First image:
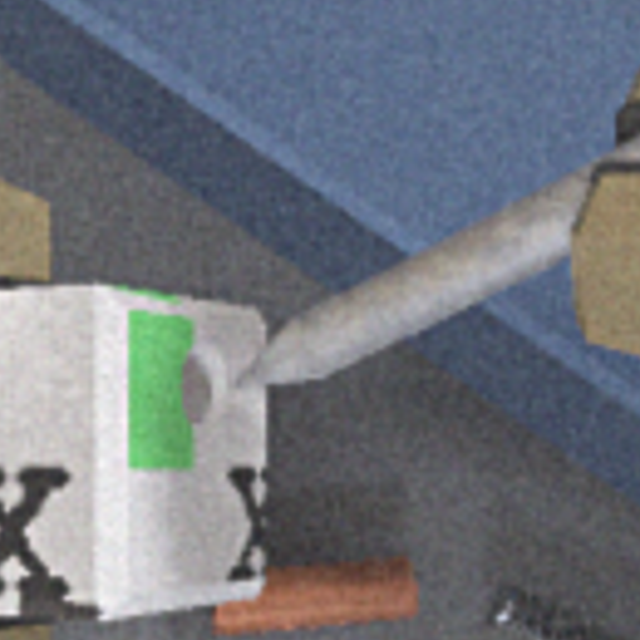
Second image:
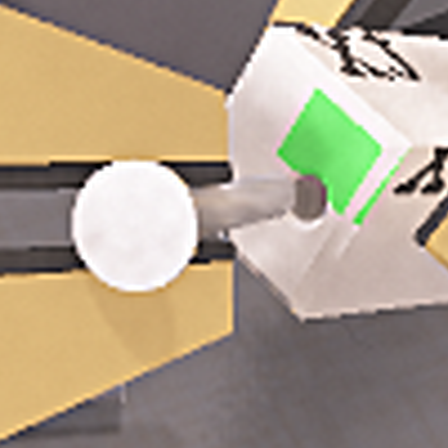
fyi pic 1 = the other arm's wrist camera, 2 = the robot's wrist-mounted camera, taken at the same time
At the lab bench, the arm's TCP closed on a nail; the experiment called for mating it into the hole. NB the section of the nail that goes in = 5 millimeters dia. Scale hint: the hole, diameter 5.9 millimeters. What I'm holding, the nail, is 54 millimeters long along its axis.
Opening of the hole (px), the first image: (204, 387)
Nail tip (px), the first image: (236, 384)
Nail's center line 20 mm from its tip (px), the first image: (436, 282)
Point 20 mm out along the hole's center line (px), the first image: (438, 382)
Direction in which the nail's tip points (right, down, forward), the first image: [-0.65, 0.34, 0.69]
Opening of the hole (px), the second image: (303, 198)
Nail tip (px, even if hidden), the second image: (291, 191)
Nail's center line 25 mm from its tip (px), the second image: (231, 204)
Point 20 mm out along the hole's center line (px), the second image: (194, 201)
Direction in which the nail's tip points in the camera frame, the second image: [0.29, -0.08, 0.96]
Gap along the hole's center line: 4 mm
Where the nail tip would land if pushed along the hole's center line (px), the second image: (309, 190)
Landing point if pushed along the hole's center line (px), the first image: (196, 385)
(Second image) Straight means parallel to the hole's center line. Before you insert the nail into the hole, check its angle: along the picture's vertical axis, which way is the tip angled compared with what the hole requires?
Up
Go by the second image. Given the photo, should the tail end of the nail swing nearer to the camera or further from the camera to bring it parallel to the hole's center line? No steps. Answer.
Further
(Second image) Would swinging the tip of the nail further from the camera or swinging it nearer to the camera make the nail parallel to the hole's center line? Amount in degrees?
Nearer, 23°
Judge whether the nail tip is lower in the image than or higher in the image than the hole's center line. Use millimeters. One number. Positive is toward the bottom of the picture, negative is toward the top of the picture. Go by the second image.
-1
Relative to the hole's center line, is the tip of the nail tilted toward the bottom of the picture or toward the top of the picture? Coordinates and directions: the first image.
Down
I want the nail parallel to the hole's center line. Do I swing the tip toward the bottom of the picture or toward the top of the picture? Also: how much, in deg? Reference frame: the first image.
Up, 20°
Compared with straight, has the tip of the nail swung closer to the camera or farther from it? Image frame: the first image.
farther
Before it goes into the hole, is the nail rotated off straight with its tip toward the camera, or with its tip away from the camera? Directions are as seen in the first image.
It's rotated with its tip away from the camera.
